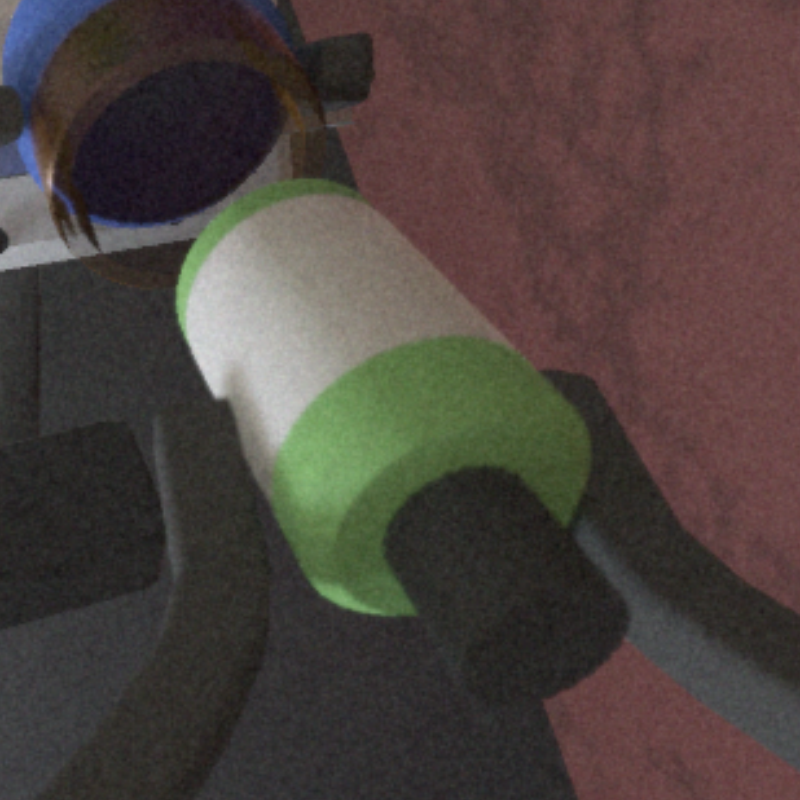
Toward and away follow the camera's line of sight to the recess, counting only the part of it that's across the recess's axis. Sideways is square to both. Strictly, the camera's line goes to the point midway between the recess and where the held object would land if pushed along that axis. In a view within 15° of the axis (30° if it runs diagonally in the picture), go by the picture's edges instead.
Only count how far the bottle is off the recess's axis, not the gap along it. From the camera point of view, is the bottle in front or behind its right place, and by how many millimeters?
Behind, 8.1 mm
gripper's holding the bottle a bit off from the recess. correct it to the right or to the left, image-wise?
to the left
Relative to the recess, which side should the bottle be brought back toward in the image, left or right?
Left
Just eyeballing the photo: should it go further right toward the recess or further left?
It should go further left.
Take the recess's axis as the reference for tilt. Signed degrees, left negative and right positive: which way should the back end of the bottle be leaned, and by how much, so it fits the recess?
-4°
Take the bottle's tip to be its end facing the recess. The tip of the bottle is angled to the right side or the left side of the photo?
It is angled to the left side.
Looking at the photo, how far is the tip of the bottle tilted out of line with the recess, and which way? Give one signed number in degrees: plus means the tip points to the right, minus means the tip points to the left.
-4°
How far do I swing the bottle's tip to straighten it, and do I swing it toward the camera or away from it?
9°, toward the camera
